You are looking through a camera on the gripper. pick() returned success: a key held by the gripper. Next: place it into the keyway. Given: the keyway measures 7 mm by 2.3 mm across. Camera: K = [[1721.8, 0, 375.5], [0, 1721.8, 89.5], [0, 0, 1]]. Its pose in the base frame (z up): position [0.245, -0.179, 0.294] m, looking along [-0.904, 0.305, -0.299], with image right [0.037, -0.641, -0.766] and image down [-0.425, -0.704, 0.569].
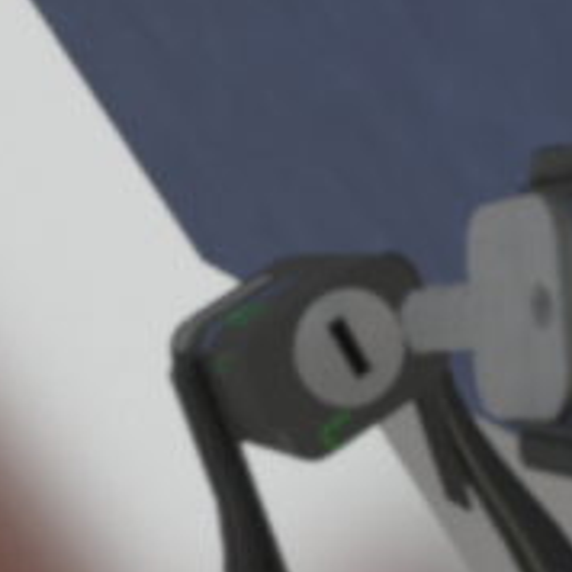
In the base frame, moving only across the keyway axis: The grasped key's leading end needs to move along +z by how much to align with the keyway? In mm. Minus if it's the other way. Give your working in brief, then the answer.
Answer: Move toward the bottom of the picture ≈ 3.5 mm, along [-0.30, -0.67, 0.68]
Move to the far side ≈ -2.1 mm, along [-0.35, -0.59, -0.73]
z: 3.5 × 0.68 + -2.1 × -0.73 = 3.9 mm
So: 3.9

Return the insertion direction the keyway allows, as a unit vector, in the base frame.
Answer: [-0.89, 0.46, 0.06]

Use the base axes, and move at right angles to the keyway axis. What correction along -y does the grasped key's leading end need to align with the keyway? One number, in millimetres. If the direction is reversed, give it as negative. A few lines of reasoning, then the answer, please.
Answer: Move toward the bottom of the picture ≈ 3.5 mm, along [-0.30, -0.67, 0.68]
Move to the far side ≈ -2.1 mm, along [-0.35, -0.59, -0.73]
y: 3.5 × -0.67 + -2.1 × -0.59 = -1.1 mm
So: 1.1

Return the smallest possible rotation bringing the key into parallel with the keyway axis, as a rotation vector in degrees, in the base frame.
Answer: [-1, 0, -4]

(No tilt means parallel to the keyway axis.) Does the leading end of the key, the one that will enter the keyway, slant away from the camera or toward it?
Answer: away

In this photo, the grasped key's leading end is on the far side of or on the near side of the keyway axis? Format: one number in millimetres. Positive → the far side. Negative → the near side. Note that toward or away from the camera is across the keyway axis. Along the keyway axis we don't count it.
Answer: 2.1

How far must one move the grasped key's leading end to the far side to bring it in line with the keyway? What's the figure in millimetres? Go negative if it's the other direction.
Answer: -2.1

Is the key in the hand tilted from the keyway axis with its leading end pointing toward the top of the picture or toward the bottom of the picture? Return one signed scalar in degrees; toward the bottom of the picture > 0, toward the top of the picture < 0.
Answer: 4

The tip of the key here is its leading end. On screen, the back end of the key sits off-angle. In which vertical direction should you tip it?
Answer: Down

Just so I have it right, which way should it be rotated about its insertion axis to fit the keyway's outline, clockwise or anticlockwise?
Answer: Anticlockwise
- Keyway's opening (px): [349, 347]
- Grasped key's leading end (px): [409, 319]
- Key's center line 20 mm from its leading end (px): [486, 312]
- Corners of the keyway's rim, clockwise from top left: [325, 325], [342, 313], [373, 369], [356, 381]
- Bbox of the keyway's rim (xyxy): [325, 313, 373, 381]
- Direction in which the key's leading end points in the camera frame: [-0.34, 0.16, 0.93]
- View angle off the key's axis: 21 degrees
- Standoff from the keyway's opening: 10.6 mm
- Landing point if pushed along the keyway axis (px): [371, 316]
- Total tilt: 4 degrees
